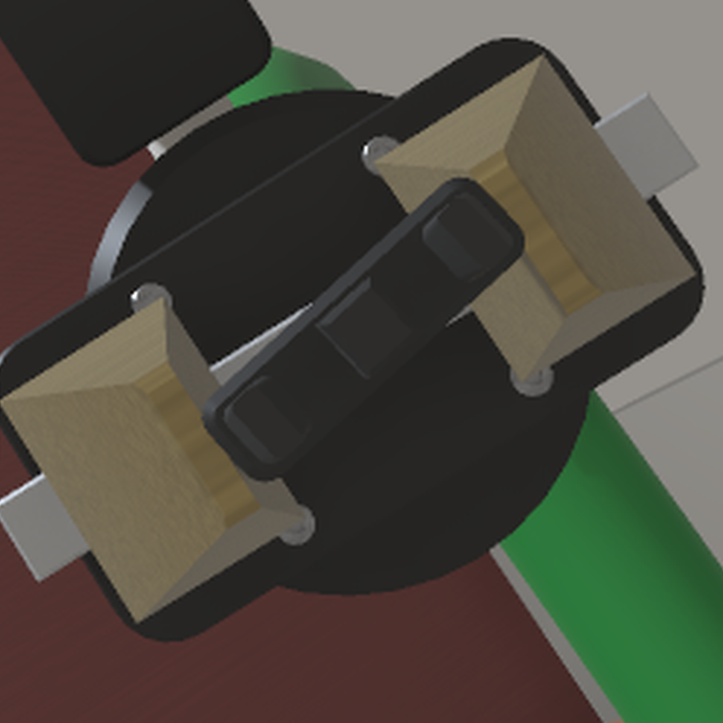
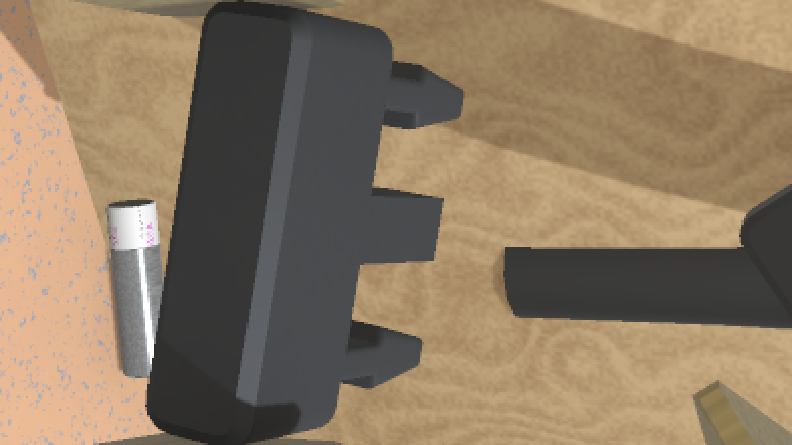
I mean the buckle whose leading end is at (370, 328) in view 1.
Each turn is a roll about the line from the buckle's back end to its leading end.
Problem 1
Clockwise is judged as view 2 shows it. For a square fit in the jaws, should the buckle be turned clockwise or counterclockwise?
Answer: Counterclockwise
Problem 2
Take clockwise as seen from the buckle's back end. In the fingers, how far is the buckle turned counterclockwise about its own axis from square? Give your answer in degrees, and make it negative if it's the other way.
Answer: -10
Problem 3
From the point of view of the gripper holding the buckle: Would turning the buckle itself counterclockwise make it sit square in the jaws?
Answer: Yes
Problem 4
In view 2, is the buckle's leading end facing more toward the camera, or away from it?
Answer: Away
